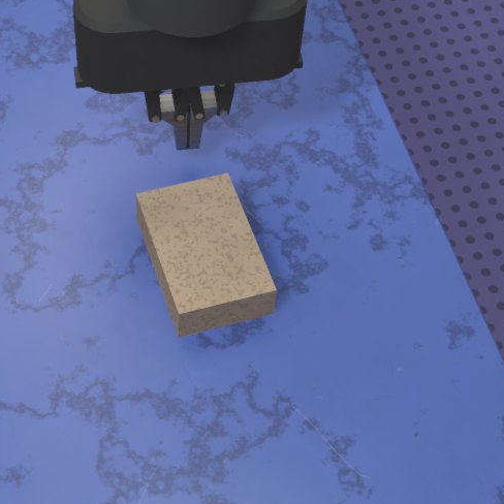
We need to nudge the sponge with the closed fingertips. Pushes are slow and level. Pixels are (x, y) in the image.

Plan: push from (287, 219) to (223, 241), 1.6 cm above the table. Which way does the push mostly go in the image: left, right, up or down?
left

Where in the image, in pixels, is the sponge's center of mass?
(203, 253)

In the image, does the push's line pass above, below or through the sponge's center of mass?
Through it

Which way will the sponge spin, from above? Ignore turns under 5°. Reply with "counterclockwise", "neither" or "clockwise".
neither
